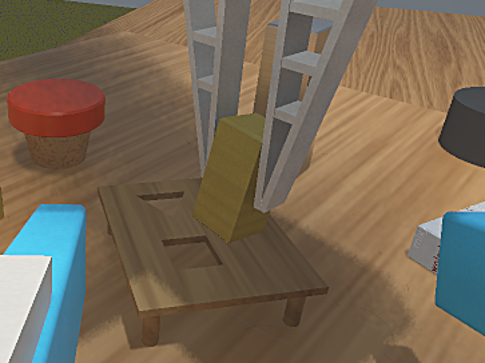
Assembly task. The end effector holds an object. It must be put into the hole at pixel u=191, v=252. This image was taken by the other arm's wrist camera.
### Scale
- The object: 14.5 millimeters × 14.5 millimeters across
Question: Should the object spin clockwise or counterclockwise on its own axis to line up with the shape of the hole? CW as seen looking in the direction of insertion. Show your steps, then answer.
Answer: Across its bottom, its midline runs from (210, 214) to (243, 238)
Matched to the hole, that would run from (218, 213) to (235, 239)
So it's rolled about 25° counterclockwise
=> Clockwise

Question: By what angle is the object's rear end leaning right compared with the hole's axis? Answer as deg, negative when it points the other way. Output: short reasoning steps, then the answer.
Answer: Bottom at (226, 225)
30 mm back along its center line: (257, 131)
If it were straight, that would be at (240, 131)
The difference has a component of 16.7 px right
At about 3.95 px/mm, that's 16.7 / 3.95 = 4.2 mm
Its rear end leans asin(4.2 / 30) = 8° that way, so its bottom points left
=> 8

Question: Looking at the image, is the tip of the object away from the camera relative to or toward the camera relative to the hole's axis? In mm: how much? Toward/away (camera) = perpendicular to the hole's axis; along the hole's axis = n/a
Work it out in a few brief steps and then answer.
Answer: Bottom at (226, 225), hole at (191, 252)
Gap along the axis ≈ 15.9 mm
Pushed straight in, it lands at (220, 269)
Its miss has a component of 12.2 px toward the camera
Scale that way ≈ 2.0 px/mm
Offset = 12.2 / 2.0 = 6.1 mm
=> Toward, 6.1 mm

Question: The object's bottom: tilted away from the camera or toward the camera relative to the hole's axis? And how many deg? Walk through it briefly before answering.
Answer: If it were straight, the object would be seen about 56° from end-on
It's seen about 60° from end-on
Its rear end leans 60 - 56 = 4° away from the camera, so its bottom points toward the camera
=> Toward, 4°

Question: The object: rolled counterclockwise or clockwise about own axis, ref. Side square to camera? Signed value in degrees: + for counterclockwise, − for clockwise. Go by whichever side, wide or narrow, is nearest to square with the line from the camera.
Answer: -34
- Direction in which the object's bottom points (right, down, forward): [-0.16, 0.88, 0.46]
